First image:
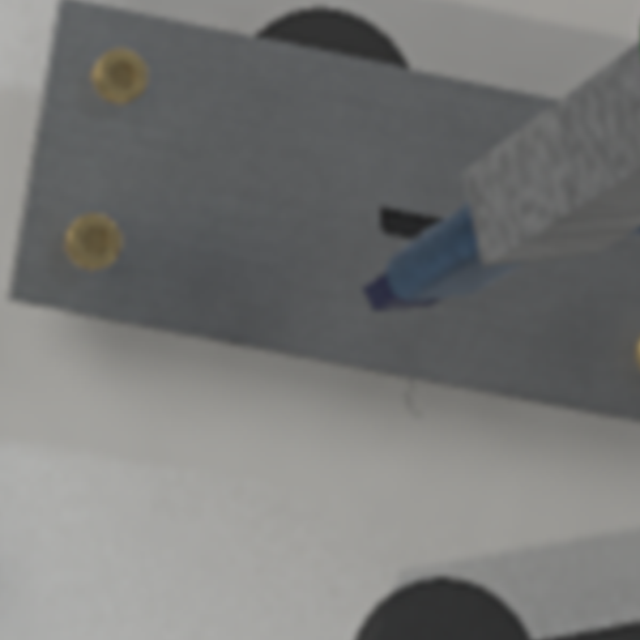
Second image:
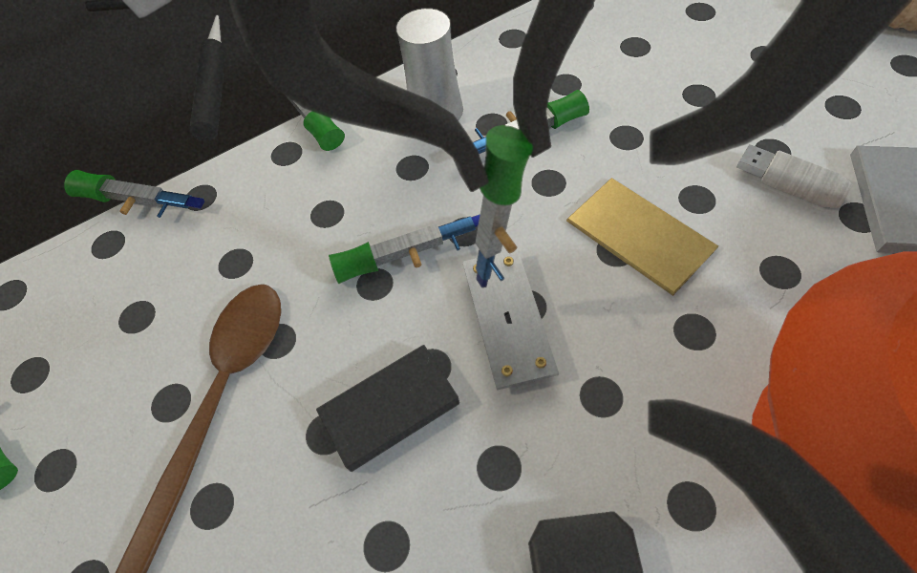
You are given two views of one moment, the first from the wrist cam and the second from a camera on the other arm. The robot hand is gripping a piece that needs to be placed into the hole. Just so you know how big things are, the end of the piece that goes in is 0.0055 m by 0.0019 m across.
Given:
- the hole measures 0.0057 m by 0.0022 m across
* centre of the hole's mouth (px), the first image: (411, 226)
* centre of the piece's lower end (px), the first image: (400, 296)
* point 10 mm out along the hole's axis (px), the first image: (456, 212)
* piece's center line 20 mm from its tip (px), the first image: (511, 223)
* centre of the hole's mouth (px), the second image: (507, 317)
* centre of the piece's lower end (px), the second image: (481, 282)
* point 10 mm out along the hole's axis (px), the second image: (507, 306)
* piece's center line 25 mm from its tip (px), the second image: (488, 243)
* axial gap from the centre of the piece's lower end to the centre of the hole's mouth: 20 mm
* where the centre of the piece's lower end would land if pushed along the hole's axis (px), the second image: (483, 307)
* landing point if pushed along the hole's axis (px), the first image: (314, 314)
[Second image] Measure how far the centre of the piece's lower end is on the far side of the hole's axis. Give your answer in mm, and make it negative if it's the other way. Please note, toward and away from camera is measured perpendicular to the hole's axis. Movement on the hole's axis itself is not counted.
+5
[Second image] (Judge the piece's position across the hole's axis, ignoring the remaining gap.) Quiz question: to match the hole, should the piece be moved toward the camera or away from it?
Toward it
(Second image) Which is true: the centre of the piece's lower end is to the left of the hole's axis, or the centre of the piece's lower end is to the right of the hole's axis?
left
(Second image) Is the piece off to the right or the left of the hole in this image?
The left
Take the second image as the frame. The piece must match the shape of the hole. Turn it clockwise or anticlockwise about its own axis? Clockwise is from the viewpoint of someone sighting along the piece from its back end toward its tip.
clockwise
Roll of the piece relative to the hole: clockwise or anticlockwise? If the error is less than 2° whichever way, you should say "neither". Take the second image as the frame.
anticlockwise
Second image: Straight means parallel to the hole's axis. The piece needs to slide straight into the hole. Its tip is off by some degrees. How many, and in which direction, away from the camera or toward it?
2 degrees, toward the camera.
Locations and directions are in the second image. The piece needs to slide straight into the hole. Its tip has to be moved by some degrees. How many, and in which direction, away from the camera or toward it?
2 degrees, away from the camera.
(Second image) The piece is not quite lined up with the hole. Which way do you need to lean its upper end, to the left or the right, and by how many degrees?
To the left, 9°
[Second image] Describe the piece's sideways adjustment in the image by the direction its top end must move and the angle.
Left, 9°
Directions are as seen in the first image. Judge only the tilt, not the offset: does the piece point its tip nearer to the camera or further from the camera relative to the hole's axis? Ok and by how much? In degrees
4° nearer
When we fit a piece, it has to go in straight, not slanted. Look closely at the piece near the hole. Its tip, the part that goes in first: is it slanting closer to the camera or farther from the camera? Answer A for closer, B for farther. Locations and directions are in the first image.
A
